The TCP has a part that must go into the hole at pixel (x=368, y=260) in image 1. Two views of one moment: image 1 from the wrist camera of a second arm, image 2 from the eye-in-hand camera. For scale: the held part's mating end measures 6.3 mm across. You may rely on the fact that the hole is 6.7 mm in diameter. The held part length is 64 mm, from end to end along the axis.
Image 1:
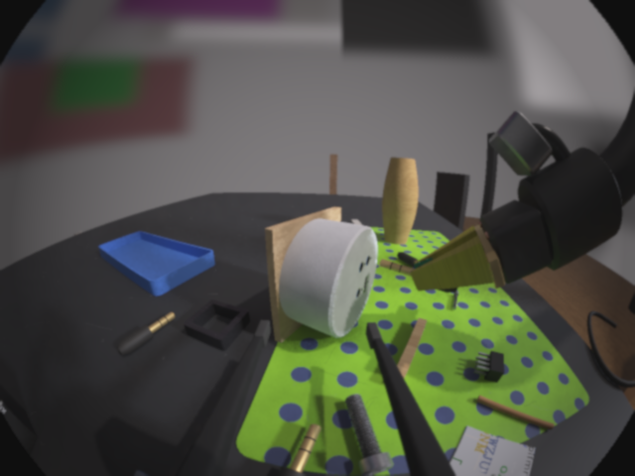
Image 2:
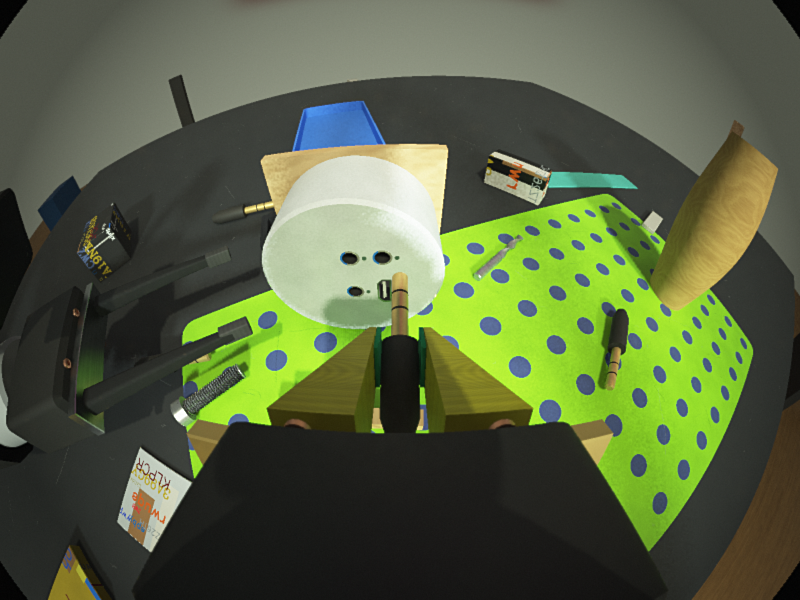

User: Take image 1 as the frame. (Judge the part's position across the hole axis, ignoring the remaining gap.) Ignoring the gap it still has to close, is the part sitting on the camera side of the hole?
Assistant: No
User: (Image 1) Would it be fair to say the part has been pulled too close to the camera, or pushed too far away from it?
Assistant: pushed
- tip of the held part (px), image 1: (380, 262)
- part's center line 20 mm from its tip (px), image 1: (404, 270)
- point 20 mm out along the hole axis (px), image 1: (392, 266)
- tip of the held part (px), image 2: (400, 275)
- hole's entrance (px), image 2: (382, 257)
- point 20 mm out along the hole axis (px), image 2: (381, 294)
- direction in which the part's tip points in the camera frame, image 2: [0.00, -0.83, 0.55]
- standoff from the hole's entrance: 8.1 mm
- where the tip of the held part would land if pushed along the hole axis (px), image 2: (399, 261)
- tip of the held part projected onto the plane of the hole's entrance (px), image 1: (370, 260)
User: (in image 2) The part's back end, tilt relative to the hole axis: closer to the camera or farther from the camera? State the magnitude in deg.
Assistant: farther, 5.0 deg
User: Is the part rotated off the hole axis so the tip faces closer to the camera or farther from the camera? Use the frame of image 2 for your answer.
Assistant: closer
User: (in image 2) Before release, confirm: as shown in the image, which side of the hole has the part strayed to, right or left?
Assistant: Right
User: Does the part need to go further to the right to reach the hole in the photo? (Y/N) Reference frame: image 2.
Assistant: N
